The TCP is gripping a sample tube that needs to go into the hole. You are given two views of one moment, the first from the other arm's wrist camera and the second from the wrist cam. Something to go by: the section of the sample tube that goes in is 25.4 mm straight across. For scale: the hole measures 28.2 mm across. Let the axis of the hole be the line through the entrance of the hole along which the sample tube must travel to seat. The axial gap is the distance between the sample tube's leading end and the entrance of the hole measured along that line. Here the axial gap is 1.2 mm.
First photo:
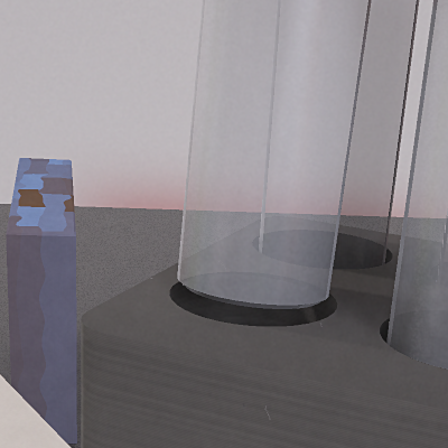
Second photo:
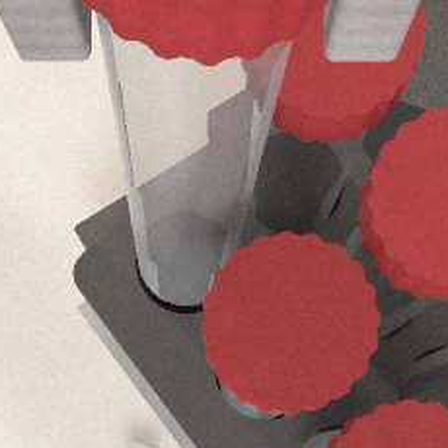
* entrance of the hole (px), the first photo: [253, 297]
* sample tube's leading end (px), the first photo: [252, 290]
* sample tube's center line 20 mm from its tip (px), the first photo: [267, 168]
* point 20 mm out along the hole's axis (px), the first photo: [262, 177]
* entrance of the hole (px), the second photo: [186, 262]
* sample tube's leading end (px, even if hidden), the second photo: [185, 260]
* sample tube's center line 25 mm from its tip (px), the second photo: [187, 220]
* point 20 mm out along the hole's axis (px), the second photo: [181, 235]
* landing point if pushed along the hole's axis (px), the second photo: [185, 262]
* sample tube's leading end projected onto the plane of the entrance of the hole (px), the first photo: [252, 297]
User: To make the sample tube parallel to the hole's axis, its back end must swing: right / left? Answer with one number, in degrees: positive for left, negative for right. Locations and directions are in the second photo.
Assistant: 5
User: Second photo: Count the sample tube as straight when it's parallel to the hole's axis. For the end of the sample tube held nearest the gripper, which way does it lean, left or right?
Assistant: right
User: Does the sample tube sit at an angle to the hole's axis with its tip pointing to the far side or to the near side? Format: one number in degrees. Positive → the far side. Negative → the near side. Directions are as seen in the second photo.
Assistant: -2
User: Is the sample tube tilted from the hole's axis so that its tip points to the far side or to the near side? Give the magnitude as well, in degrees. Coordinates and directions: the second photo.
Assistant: 2° to the near side
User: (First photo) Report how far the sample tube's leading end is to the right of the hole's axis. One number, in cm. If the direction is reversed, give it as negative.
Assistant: -0.03
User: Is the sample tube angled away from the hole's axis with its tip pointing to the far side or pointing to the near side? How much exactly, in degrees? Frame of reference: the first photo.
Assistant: 5° to the near side
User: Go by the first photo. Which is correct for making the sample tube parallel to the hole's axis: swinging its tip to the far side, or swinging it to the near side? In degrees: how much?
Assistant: 5° to the far side
